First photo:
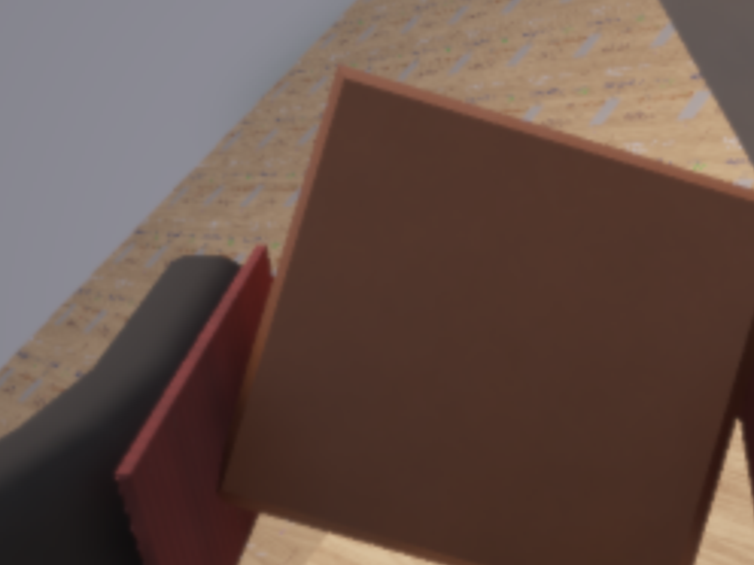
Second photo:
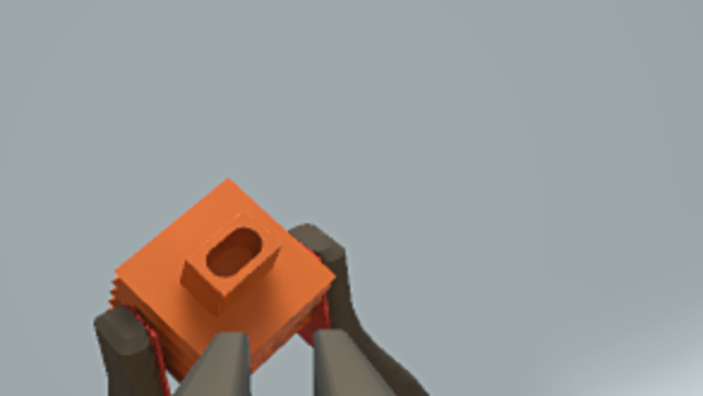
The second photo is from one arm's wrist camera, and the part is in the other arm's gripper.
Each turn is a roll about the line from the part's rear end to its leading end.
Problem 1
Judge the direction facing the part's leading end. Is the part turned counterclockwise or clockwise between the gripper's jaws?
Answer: counterclockwise
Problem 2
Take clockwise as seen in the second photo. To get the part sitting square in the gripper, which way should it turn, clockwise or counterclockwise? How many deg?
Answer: clockwise, 16.5°
